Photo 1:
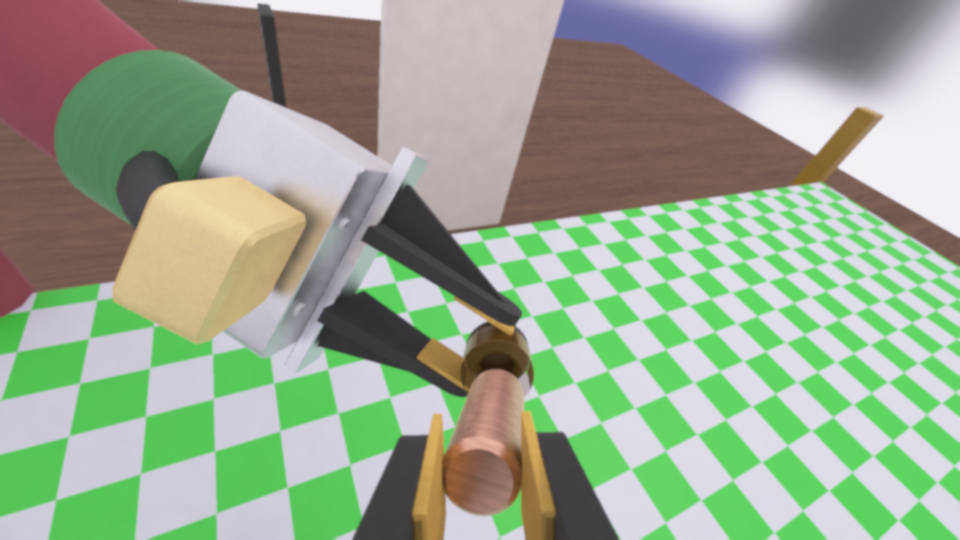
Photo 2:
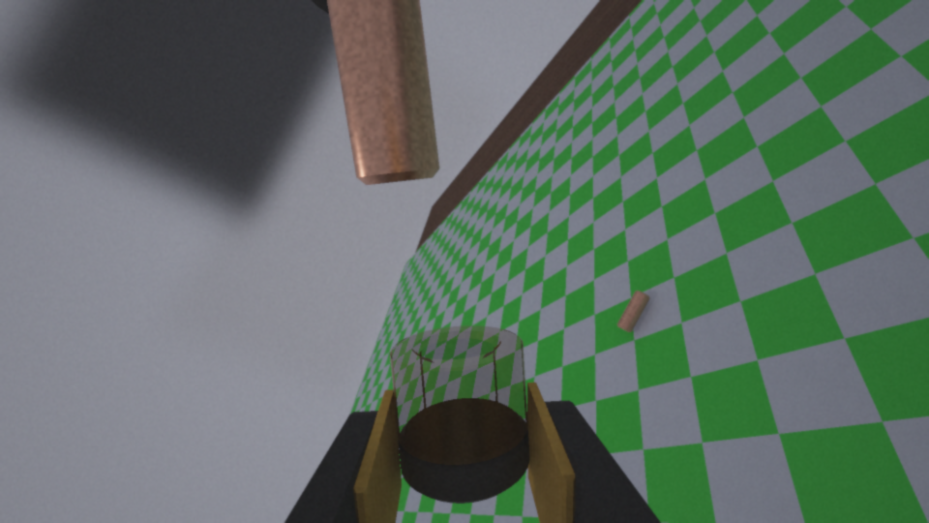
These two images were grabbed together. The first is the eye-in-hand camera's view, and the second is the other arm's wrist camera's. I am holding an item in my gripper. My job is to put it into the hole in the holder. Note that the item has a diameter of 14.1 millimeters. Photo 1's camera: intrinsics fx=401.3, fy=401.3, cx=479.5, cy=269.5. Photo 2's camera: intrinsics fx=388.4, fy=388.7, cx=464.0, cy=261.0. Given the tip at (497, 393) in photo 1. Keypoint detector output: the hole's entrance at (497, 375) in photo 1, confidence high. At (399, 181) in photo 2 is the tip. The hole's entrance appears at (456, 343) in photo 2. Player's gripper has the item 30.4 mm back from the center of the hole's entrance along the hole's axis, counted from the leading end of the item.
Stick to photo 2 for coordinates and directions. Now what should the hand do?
Tilt the item's tail end 3° to the right and 6° away from the viewer, pivoting on its tip. Shift the item 7.7 mm to the right and 3.9 mm away from the viewer. Then slide it straight in.

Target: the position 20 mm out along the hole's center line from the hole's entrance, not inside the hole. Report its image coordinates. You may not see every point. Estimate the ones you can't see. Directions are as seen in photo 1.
(496, 404)

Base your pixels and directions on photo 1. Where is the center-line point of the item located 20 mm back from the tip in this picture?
(489, 430)

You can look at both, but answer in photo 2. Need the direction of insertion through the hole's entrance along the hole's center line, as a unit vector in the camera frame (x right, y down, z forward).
[0.07, 0.99, 0.10]

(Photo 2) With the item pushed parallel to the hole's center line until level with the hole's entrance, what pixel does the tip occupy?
(415, 354)

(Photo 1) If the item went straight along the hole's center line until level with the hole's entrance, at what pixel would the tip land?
(497, 350)
